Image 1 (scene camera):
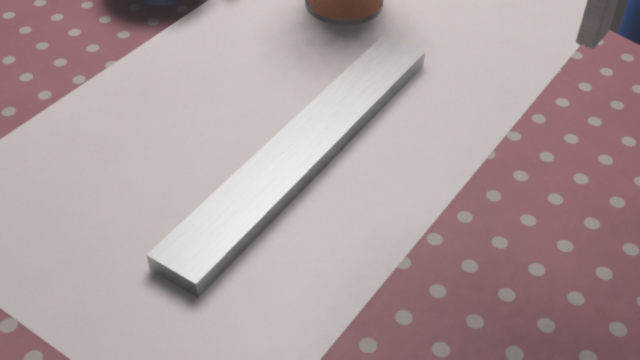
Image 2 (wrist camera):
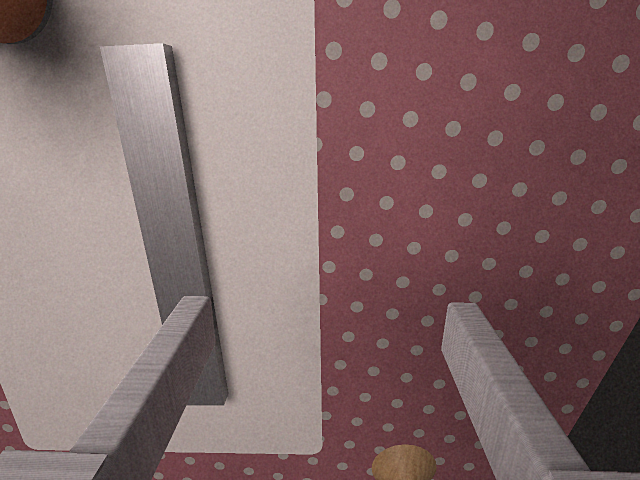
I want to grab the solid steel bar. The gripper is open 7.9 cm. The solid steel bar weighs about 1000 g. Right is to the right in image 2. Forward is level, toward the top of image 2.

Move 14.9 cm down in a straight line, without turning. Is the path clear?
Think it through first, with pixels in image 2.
Path of the gripper's tip: [328, 323] to [330, 204]
Height above the table: 14.2 cm to -0.7 cm
After 14.3 cm, a finger hits the table at [401, 196].
Answer: No.
